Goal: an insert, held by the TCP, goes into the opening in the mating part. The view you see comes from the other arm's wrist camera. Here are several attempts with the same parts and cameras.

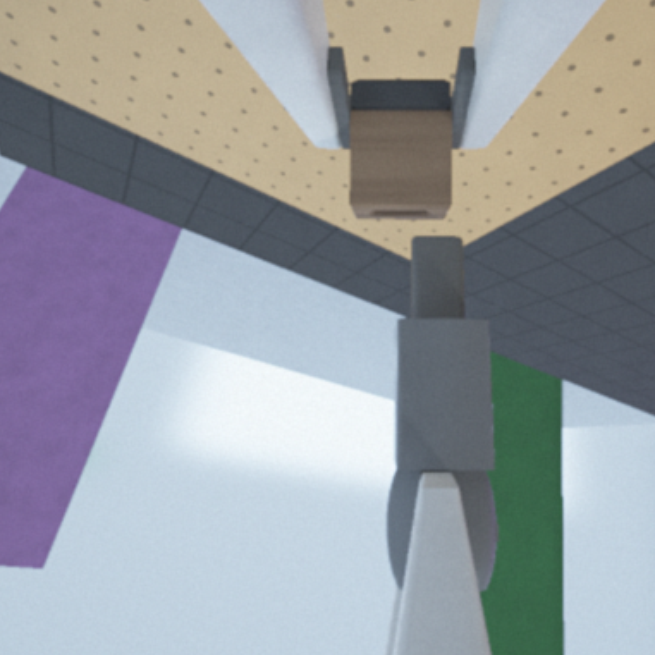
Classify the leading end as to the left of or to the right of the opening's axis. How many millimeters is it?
6.9 mm right

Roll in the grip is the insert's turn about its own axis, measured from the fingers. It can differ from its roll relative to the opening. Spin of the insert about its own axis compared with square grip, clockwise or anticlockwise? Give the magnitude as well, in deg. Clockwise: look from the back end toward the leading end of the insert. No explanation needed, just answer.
3° clockwise

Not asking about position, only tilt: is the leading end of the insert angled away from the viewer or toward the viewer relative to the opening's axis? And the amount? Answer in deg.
10° away

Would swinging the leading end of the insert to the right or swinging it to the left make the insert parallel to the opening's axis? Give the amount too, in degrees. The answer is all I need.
0°
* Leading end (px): x=437, y=238

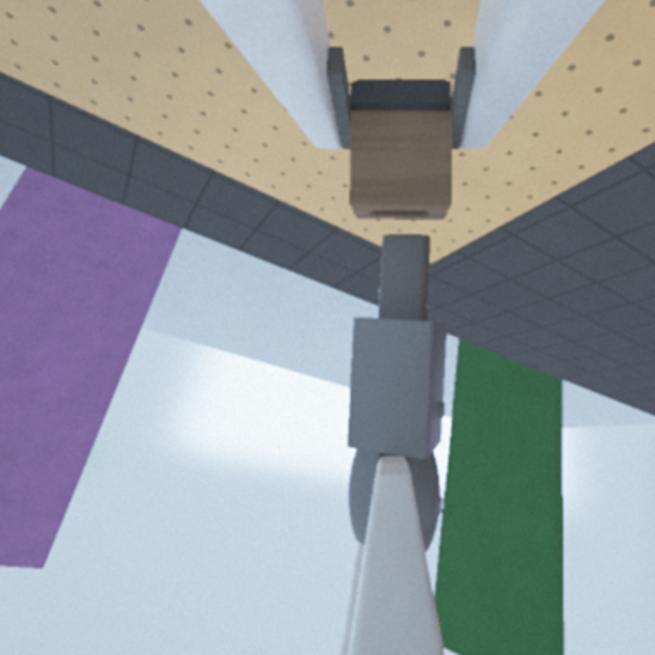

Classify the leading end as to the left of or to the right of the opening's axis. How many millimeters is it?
1.2 mm right

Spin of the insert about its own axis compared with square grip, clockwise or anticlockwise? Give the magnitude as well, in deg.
21° anticlockwise

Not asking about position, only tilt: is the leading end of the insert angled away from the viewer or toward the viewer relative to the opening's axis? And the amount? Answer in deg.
0°

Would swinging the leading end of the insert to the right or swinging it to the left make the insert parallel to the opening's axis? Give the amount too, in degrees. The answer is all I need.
3° left
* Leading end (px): x=406, y=235

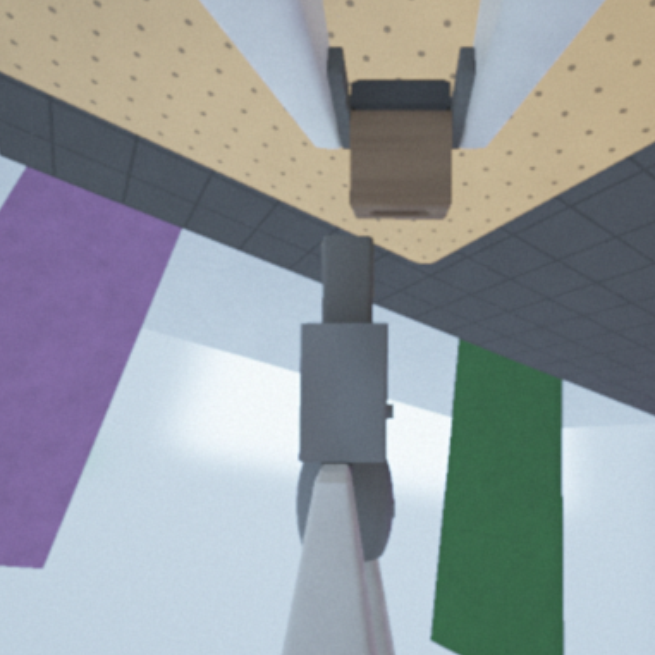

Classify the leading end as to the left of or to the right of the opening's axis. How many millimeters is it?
9.8 mm left

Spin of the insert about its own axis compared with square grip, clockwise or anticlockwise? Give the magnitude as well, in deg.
0°

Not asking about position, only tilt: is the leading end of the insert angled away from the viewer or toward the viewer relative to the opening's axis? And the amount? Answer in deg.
0°

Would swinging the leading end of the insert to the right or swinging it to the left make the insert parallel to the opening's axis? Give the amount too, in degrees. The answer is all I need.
0°
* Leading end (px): x=348, y=236
